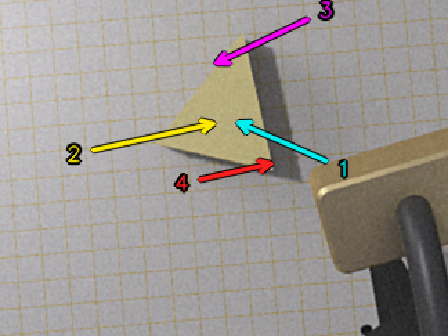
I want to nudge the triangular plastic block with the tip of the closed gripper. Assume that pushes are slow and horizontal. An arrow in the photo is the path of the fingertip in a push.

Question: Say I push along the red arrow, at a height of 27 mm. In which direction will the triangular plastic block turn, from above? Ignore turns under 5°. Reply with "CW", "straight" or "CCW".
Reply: CCW
